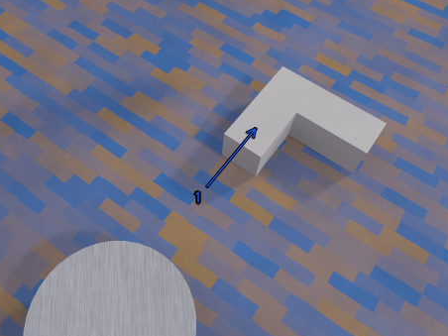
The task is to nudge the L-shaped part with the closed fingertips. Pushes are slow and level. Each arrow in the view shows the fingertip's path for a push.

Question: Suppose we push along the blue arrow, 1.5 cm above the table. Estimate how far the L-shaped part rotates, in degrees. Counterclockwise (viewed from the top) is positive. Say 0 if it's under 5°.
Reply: -14
